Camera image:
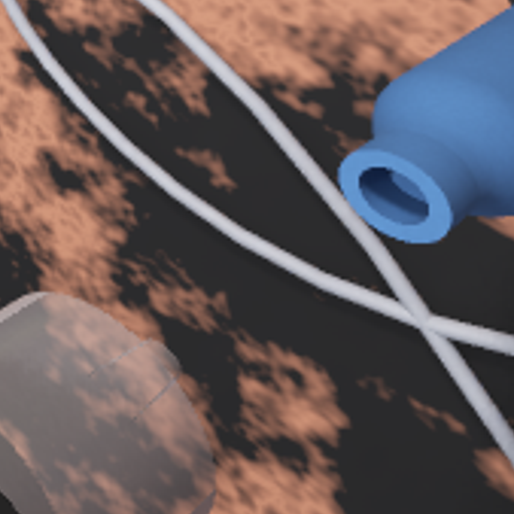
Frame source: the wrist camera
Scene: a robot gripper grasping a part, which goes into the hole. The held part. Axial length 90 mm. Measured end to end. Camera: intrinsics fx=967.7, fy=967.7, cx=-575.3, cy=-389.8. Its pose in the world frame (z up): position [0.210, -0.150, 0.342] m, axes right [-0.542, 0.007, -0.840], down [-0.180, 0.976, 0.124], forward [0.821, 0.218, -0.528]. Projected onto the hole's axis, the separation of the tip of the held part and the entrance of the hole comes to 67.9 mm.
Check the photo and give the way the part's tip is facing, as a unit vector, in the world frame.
[-0.07, 0.13, -0.99]

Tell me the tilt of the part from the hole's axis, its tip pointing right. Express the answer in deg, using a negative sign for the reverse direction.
0

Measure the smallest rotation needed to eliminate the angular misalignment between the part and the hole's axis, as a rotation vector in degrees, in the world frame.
[0, 0, 0]

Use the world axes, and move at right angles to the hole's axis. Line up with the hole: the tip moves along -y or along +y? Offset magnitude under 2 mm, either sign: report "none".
none

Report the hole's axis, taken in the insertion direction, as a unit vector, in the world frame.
[-0.07, 0.12, -0.99]

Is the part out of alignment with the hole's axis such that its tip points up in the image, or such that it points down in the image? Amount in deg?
0°

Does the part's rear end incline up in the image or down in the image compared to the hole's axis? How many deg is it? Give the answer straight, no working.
0°

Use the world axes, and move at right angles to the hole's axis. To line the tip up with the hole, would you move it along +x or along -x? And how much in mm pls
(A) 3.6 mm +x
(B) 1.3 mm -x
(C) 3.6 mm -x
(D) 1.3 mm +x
B

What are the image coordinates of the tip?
(161, 359)

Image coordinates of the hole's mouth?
(393, 195)

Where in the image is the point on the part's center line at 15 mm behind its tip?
(93, 410)

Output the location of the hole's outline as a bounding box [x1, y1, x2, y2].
[358, 167, 428, 225]

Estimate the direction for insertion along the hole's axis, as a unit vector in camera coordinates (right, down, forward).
[0.87, 0.01, 0.50]

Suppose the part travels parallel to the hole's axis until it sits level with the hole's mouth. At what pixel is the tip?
(380, 191)
